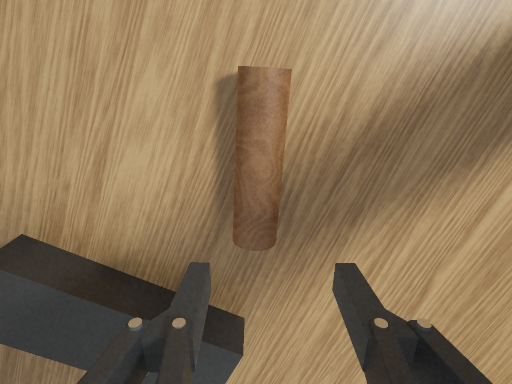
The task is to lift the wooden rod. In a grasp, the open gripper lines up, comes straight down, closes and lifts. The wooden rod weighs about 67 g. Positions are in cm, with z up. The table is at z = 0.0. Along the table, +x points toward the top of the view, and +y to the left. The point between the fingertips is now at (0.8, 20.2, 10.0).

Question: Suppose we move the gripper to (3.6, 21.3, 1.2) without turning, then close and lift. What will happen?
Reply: It's held firmly, and lifts cleanly.

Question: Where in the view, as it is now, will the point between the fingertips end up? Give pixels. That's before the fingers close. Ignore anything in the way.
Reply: (250, 169)
